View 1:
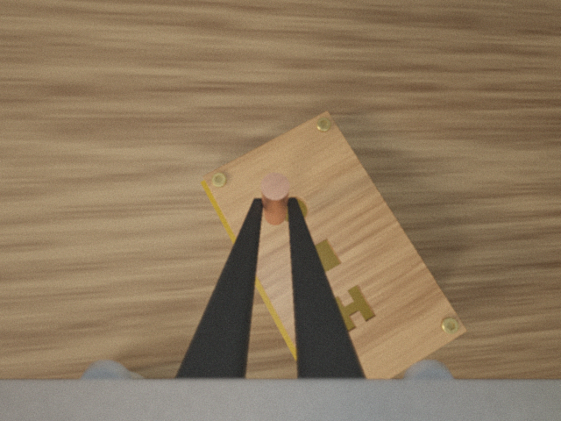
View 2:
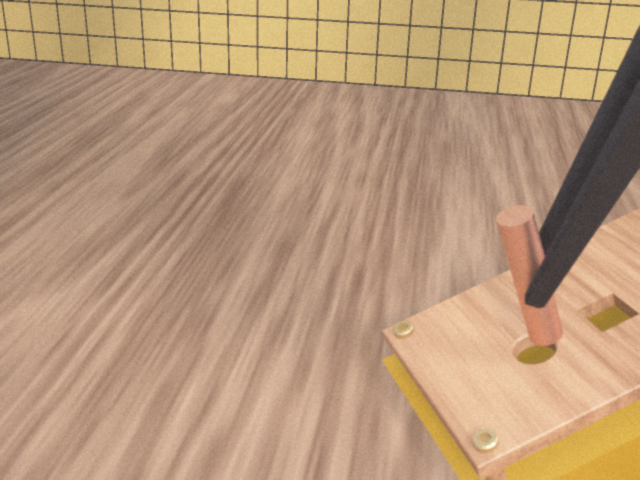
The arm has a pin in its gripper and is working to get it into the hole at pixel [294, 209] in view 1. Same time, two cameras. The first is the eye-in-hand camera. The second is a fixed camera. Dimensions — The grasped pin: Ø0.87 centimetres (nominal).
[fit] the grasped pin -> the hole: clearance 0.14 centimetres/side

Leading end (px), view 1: [275, 214]
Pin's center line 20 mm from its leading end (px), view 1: [275, 201]
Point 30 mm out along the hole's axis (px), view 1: [297, 191]
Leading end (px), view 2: [545, 334]
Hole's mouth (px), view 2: [533, 348]
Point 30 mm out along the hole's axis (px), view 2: [514, 262]
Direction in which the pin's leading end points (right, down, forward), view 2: [0.34, 0.80, 0.49]
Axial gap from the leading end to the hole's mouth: 11.8 mm
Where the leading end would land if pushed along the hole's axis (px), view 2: [553, 366]
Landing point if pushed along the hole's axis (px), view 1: [275, 220]
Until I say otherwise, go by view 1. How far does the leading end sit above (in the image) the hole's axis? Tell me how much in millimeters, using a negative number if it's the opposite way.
-4.7
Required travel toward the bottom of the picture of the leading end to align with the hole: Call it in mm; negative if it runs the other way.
-4.7
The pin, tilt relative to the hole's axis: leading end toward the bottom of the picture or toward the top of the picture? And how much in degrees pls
2° down
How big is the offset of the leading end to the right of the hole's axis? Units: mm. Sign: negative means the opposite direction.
-8.0
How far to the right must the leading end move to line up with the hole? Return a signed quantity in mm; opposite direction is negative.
8.0
